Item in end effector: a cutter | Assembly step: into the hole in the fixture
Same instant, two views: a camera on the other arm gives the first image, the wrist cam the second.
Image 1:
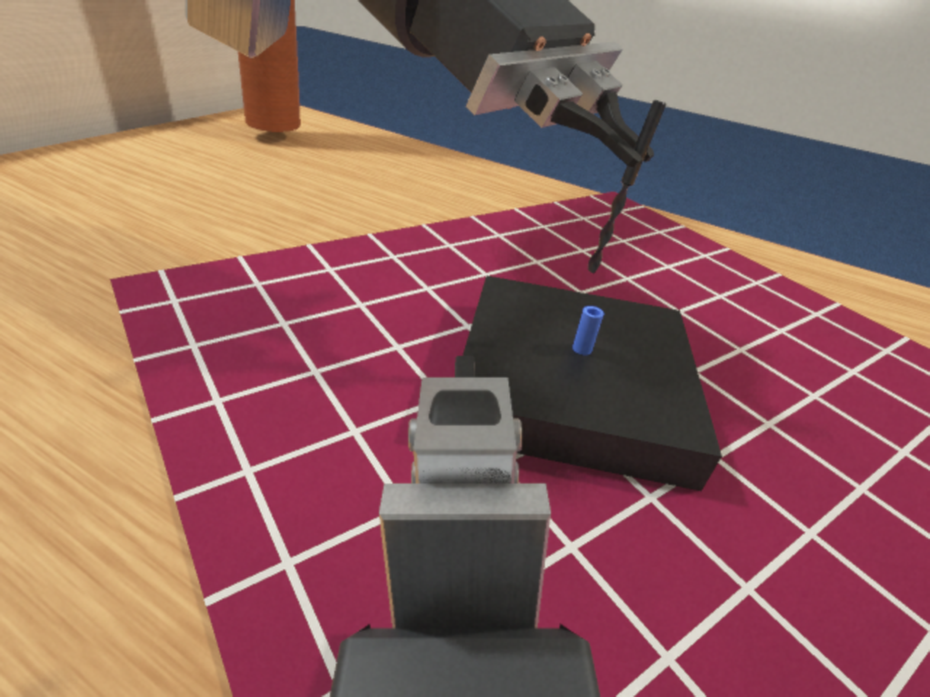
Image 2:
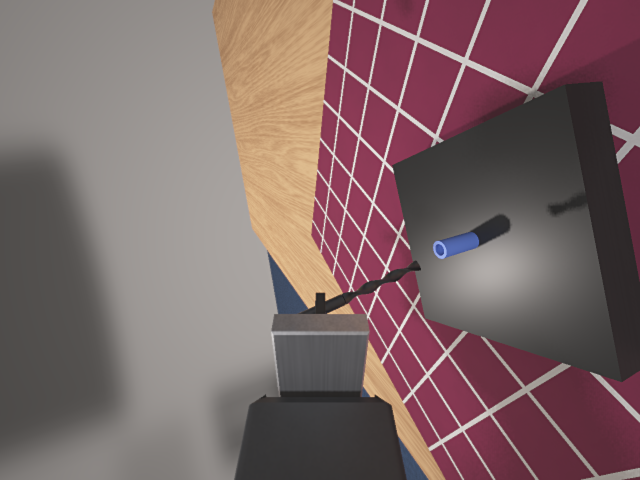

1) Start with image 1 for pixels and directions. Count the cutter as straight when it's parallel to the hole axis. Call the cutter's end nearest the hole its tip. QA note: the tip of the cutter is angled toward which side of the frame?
Left
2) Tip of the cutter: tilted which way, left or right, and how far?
6° to the left
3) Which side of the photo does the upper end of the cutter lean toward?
The right.
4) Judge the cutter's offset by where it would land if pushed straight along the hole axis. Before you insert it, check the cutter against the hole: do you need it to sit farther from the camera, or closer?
Closer
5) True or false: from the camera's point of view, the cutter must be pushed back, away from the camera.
False
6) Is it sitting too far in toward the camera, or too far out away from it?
Too far out away from it
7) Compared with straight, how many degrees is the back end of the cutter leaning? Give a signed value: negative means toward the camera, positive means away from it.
+10°
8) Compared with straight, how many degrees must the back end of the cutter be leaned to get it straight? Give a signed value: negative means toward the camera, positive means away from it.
-10°
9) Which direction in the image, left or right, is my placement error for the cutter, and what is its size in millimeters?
Left, 6.1 mm
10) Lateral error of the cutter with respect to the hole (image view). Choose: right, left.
Left
